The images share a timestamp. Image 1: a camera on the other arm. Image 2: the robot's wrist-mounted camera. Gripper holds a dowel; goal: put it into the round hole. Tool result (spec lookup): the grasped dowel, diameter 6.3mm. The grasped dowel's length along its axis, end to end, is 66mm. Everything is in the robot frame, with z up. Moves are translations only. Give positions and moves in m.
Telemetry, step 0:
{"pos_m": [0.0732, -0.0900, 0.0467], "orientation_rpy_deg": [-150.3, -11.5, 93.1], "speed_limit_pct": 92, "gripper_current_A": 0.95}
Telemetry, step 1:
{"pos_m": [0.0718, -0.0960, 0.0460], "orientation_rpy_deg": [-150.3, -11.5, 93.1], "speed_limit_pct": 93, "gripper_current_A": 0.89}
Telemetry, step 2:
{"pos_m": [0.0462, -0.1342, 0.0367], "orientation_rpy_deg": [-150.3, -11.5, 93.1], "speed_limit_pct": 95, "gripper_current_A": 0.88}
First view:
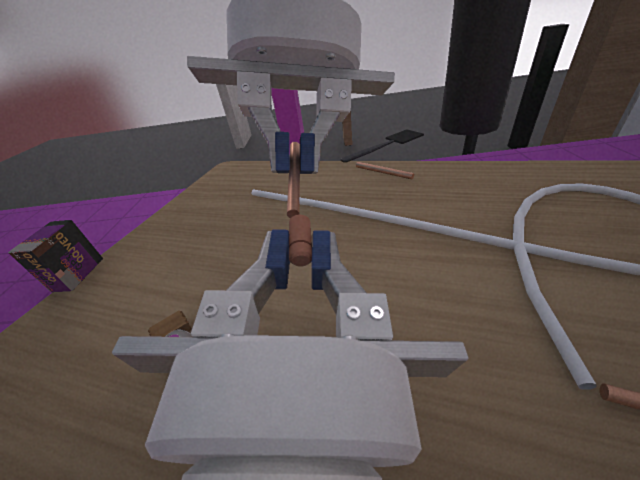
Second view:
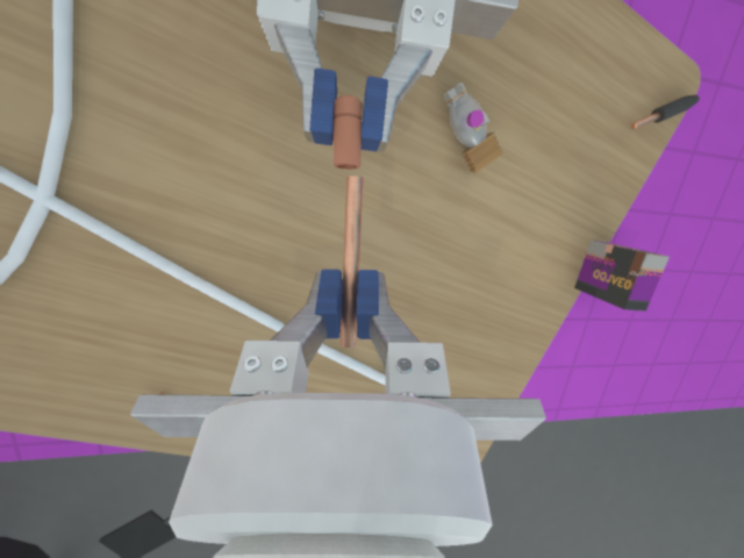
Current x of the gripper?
0.0462 m
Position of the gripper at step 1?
[0.0718, -0.0960, 0.0460]
